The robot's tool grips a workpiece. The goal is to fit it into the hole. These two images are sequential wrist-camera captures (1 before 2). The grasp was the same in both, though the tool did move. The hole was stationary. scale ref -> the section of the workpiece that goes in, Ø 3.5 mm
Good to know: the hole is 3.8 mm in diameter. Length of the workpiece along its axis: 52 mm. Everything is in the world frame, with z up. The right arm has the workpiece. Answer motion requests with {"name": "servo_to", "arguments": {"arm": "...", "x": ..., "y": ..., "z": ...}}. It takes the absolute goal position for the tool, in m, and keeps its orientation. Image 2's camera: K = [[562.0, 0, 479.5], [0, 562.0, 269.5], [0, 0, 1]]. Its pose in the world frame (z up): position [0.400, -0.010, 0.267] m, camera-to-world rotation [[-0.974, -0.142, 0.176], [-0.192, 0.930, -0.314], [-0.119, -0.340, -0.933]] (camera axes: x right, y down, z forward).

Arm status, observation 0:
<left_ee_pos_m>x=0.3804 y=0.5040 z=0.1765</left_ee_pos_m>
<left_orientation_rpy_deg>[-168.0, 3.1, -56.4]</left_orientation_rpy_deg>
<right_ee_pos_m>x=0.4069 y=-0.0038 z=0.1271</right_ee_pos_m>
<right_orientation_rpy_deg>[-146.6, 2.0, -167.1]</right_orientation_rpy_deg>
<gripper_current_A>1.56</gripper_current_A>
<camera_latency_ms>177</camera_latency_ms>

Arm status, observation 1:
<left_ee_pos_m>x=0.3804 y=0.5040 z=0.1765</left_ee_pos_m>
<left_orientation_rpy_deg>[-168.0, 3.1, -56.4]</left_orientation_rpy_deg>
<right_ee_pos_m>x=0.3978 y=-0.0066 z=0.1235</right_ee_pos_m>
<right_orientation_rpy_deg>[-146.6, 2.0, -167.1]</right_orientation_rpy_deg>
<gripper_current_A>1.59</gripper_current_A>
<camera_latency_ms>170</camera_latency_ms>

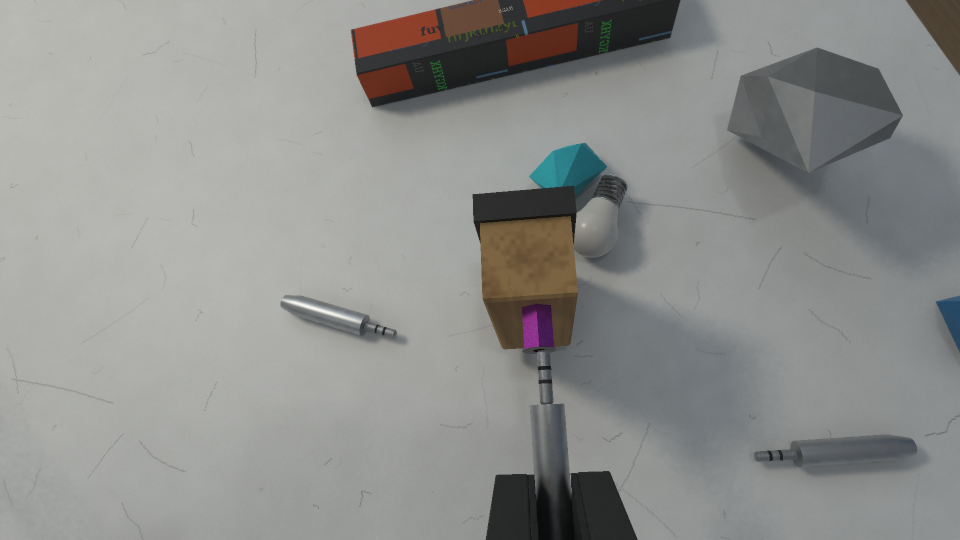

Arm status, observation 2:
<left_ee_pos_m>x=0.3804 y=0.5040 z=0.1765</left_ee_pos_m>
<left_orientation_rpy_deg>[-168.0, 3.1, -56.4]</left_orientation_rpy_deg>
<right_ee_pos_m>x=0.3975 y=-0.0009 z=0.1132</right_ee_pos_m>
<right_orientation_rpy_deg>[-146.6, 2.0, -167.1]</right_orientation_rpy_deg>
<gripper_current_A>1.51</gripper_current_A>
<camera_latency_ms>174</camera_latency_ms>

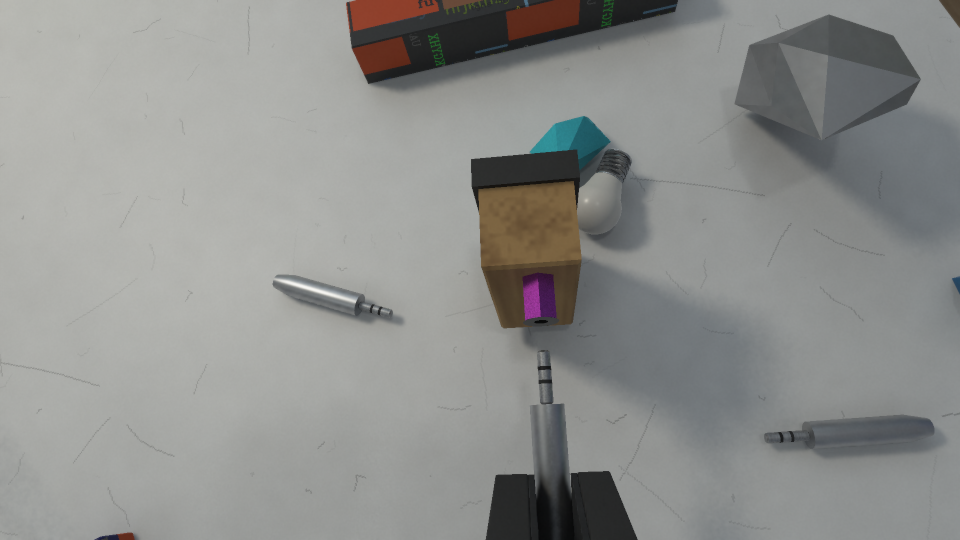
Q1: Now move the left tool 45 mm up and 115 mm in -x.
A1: {"name": "servo_to", "arguments": {"arm": "left", "x": 0.2654, "y": 0.5040, "z": 0.2215}}
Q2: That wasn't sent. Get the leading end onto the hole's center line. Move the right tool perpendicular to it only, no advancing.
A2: {"name": "servo_to", "arguments": {"arm": "right", "x": 0.3975, "y": -0.0009, "z": 0.1132}}
